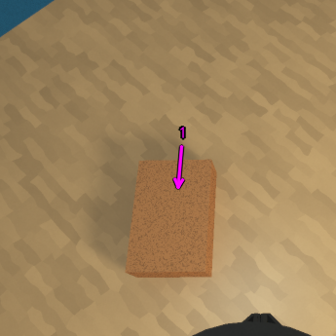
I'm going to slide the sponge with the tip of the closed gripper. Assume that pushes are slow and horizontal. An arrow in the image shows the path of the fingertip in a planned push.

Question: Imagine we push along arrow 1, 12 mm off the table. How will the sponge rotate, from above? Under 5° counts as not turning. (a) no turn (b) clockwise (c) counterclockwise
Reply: a
